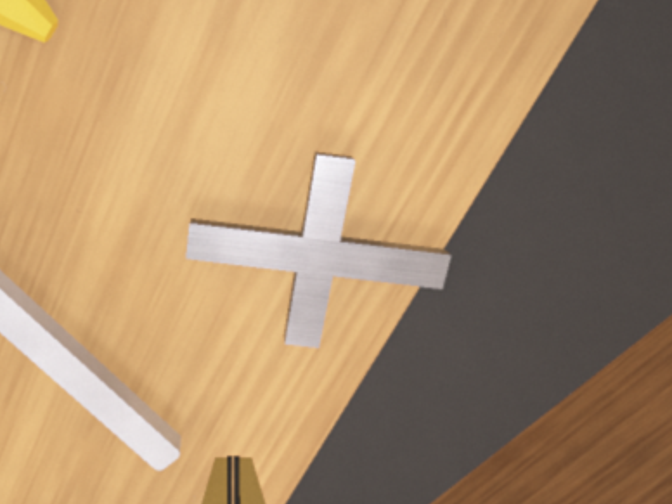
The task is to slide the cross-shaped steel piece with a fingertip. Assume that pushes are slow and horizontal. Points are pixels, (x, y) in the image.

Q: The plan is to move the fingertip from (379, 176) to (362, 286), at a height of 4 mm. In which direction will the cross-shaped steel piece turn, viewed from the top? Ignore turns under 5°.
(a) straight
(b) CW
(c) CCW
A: b
